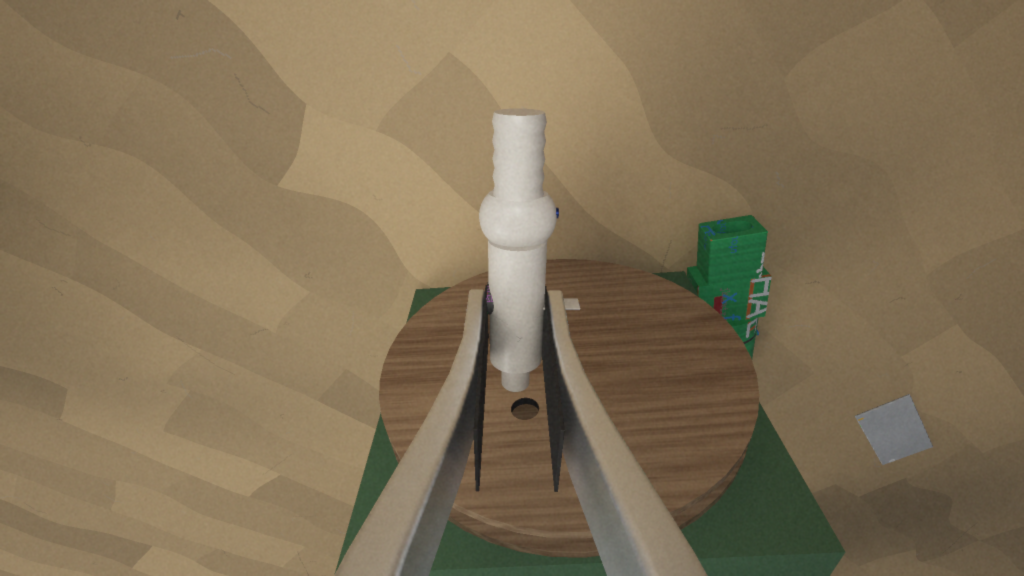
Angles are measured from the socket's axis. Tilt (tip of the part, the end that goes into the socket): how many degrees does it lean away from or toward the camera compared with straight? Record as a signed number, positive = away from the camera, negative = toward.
-6°
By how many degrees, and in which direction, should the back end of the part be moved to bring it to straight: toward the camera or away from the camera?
6°, toward the camera
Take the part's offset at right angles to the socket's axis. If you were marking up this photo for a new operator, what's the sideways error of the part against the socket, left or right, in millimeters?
Left, 1.7 mm
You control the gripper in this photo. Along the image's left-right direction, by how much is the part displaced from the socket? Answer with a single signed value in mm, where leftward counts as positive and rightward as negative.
+1.7 mm
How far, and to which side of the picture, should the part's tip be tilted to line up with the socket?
5° to the right
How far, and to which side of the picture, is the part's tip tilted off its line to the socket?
5° to the left
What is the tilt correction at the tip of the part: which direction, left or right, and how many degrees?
Right, 5°
